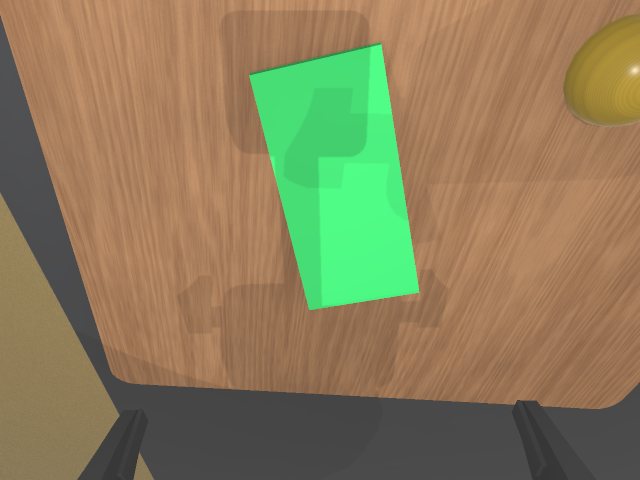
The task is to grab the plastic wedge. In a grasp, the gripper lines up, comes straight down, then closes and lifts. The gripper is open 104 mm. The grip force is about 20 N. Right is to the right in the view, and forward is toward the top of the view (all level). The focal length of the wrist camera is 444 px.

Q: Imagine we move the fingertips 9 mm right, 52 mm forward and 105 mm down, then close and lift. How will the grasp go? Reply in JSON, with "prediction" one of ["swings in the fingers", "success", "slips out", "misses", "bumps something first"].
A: {"prediction": "misses"}
